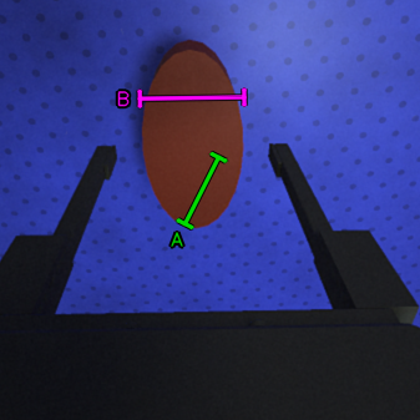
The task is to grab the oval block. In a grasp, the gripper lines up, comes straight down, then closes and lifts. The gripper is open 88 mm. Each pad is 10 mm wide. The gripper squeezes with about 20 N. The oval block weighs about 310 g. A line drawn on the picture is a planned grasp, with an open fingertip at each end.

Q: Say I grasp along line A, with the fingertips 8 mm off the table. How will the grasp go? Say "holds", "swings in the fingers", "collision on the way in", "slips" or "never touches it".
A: collision on the way in
